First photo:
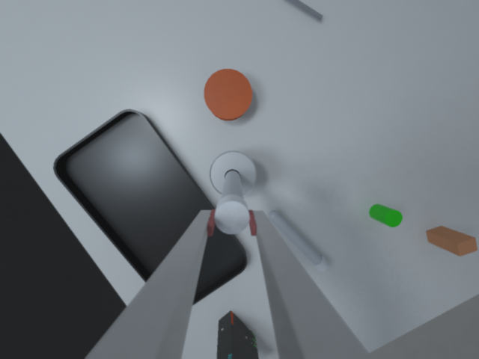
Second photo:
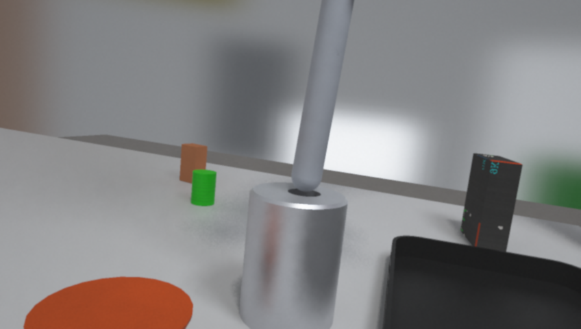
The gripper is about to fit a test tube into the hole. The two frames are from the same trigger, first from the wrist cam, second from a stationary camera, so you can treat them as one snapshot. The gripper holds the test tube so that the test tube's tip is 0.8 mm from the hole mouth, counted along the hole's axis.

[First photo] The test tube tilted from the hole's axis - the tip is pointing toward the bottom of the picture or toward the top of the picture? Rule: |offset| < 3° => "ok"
up
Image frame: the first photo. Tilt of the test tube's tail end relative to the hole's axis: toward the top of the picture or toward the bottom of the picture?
down
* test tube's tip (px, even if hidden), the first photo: (232, 177)
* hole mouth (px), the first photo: (232, 177)
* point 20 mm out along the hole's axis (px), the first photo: (233, 179)
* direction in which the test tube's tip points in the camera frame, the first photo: [-0.03, -0.20, 0.98]
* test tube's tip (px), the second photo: (303, 191)
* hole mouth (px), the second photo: (304, 192)
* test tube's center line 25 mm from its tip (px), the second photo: (312, 141)
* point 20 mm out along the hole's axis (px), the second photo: (308, 153)
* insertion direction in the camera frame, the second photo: [-0.10, 0.98, 0.15]
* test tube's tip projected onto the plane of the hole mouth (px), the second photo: (303, 192)
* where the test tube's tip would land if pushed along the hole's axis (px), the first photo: (232, 176)
